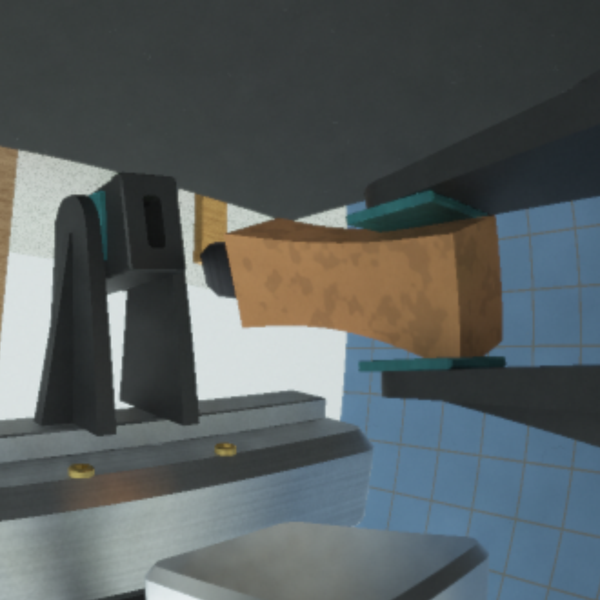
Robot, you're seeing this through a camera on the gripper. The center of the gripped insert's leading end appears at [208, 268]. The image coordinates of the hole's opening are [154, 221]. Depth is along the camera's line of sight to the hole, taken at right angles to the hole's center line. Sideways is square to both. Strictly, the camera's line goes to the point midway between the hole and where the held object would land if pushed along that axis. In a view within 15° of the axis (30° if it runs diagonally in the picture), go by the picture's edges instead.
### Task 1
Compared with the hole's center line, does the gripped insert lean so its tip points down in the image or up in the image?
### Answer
Up
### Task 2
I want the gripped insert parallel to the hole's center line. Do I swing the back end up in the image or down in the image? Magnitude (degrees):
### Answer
Up, 11°
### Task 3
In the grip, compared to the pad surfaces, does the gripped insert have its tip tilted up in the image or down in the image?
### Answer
Up
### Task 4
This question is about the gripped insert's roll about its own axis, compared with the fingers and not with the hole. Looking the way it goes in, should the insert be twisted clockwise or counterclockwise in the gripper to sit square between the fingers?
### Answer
It should be twisted clockwise in the gripper.
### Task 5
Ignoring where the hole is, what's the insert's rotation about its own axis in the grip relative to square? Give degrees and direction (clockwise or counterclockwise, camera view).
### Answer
18° counterclockwise
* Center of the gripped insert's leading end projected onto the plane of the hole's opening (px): [199, 271]
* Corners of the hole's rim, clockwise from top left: [142, 194], [160, 195], [166, 248], [148, 247]
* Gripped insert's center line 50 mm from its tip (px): [432, 286]
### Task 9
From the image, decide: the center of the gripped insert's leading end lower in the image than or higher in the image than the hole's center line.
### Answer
Lower
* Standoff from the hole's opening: 3.1 mm
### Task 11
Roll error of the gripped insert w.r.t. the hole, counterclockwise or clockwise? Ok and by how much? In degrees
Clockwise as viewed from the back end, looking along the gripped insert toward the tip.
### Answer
Counterclockwise, 16°
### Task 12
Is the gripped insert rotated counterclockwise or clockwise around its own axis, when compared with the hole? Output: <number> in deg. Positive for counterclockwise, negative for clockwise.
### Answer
+16
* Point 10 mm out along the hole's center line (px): [182, 207]
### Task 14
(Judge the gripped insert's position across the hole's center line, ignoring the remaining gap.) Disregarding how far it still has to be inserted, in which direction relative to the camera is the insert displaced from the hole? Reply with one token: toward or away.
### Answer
away
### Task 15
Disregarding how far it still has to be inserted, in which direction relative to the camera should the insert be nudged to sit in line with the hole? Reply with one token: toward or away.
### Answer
toward
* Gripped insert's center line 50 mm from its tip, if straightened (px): [424, 209]
